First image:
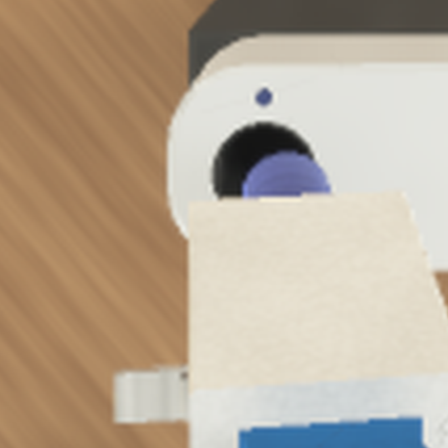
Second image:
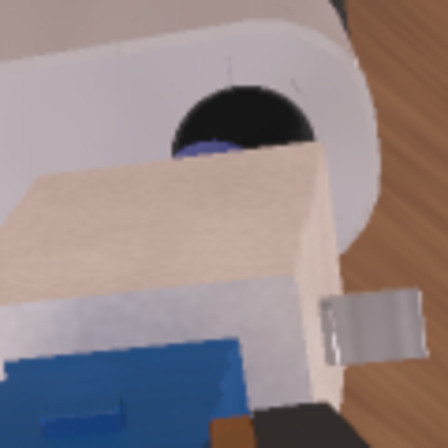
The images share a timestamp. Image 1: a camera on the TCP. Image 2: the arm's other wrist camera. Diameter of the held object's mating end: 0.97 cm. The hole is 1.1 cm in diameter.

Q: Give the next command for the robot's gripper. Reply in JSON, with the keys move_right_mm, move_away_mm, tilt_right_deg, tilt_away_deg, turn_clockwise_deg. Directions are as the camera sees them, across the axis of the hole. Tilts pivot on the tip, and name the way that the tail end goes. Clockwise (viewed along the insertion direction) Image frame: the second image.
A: {"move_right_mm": 3.1, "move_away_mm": 0.1, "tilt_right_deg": 7, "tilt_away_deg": 9, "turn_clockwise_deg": 0}
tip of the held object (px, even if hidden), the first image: [286, 193]
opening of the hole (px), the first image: [264, 174]
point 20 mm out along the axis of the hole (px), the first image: [247, 224]
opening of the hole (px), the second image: [243, 154]
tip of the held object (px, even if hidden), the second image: [213, 198]
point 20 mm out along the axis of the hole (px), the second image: [264, 243]
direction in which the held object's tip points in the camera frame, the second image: [0.22, -0.30, 0.93]
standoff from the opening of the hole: 9 mm
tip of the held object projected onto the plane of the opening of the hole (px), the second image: [206, 161]
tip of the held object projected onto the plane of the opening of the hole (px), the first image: [291, 173]
